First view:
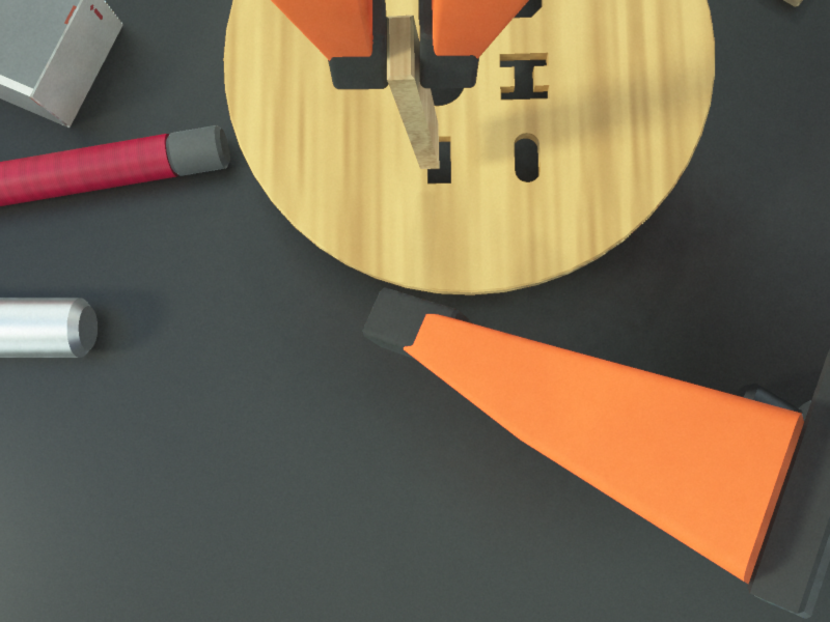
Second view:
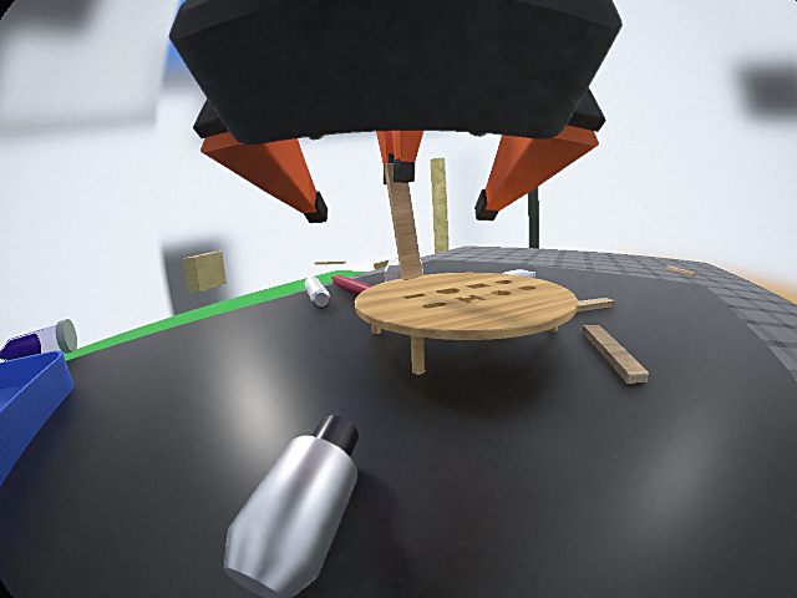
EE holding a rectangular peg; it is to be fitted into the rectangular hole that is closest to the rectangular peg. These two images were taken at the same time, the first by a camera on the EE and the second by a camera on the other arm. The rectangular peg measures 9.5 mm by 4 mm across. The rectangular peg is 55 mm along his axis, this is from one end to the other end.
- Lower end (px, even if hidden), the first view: [429, 147]
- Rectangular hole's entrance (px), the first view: [438, 159]
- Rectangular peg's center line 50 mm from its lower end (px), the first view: [404, 59]
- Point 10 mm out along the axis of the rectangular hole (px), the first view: [438, 144]
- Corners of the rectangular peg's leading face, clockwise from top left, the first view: [421, 127], [436, 126], [437, 166], [422, 167]
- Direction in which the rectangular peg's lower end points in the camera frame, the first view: [0.09, 0.07, 0.99]
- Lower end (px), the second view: [412, 278]
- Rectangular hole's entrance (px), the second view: [414, 296]
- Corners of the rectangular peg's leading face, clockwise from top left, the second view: [402, 279], [418, 276], [421, 276], [405, 280]
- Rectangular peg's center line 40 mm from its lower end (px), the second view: [399, 195]
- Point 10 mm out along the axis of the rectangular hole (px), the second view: [413, 275]
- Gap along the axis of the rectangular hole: 8.4 mm
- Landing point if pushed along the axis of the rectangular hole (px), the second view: [413, 295]
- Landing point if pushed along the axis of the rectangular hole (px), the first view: [430, 160]
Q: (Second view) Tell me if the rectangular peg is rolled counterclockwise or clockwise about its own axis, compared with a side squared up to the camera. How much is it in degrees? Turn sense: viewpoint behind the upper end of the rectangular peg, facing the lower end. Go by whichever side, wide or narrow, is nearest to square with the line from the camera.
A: Can't tell exactly from this view: somewhere between 5 deg counterclockwise and 35 deg counterclockwise. A closer look or another angle would help.
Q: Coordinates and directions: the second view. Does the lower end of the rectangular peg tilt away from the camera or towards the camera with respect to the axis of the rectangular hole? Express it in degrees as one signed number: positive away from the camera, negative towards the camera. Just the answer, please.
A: -1
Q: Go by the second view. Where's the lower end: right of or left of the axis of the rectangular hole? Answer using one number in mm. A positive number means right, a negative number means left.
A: -0.8
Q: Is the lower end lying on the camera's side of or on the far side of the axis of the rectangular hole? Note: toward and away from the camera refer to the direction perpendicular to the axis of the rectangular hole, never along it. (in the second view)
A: Far side
